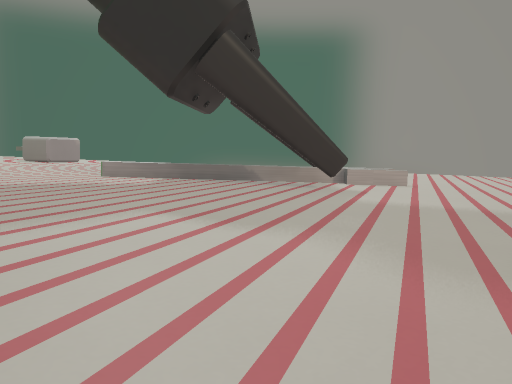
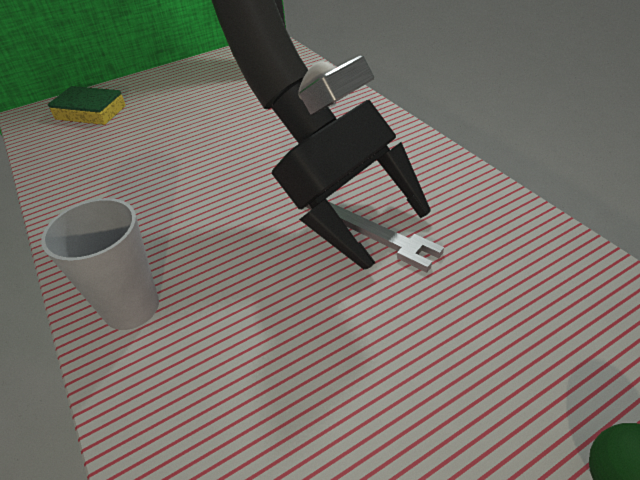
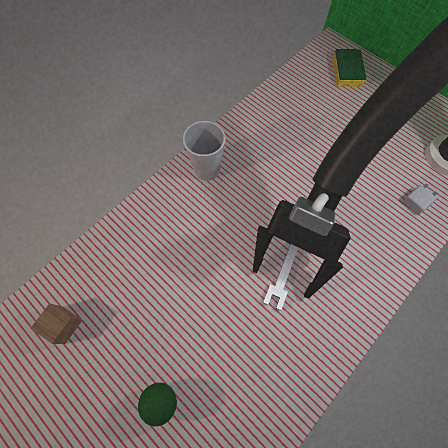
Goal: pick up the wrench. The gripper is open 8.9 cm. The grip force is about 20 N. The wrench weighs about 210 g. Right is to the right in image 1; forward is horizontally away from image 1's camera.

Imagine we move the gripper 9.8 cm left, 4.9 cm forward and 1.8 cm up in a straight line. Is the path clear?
Yes.
